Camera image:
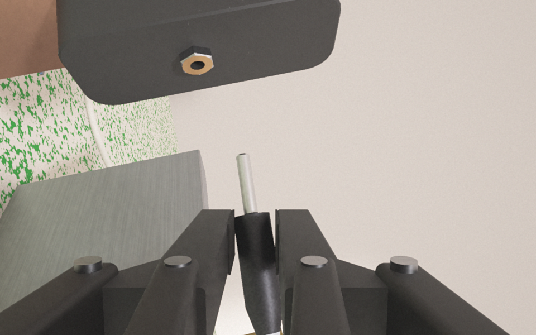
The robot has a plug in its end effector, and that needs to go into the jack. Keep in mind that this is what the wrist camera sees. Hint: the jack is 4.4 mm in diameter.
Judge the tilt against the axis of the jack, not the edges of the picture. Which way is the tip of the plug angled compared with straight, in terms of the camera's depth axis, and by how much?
Toward the camera, 11°
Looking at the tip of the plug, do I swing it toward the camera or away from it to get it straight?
Away
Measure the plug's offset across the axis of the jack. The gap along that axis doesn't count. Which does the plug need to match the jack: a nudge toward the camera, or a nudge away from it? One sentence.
It needs a nudge toward the camera.
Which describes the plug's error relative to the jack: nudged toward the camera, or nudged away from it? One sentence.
It's nudged away from the camera.
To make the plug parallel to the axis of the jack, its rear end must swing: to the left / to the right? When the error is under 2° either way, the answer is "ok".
Right
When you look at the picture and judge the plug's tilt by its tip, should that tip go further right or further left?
The tip should go further left.
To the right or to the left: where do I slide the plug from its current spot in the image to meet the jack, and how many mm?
To the left, 8 mm
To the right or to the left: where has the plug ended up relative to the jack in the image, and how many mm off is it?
To the right, 8 mm
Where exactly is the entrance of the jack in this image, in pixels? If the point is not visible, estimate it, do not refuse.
(197, 65)
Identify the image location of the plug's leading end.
(242, 154)
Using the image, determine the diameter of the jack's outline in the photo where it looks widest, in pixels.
15 px
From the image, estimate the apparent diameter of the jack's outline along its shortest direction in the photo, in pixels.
9 px
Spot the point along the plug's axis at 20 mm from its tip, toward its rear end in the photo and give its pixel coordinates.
(252, 222)
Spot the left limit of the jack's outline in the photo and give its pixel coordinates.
(190, 66)
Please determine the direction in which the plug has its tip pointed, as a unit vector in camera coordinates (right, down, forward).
[-0.15, -0.97, 0.20]
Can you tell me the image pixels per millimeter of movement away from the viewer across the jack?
2.1
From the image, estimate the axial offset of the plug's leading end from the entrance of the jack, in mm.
27 mm
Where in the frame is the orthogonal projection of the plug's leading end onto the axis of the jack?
(212, 146)
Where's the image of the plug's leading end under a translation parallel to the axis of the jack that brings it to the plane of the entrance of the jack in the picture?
(226, 77)
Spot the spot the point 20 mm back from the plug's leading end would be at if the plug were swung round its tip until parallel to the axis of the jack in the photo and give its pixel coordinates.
(256, 219)
